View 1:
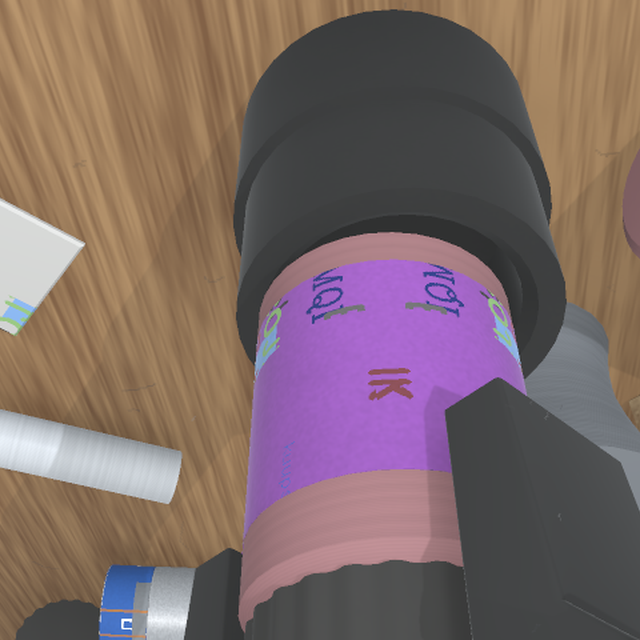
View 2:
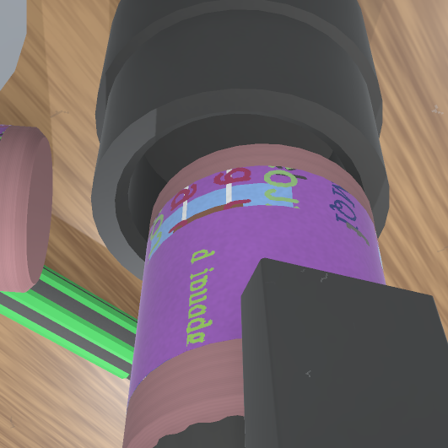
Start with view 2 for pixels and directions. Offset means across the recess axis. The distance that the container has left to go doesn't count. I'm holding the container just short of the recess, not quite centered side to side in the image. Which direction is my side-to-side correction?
Leftward.

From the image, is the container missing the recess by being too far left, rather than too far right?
No

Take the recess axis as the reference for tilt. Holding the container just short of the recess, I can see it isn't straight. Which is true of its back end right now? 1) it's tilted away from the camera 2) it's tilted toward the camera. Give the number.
2

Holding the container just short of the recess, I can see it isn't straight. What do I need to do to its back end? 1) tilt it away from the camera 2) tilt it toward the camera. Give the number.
1

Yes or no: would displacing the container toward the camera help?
Yes

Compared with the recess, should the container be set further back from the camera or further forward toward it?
Further forward
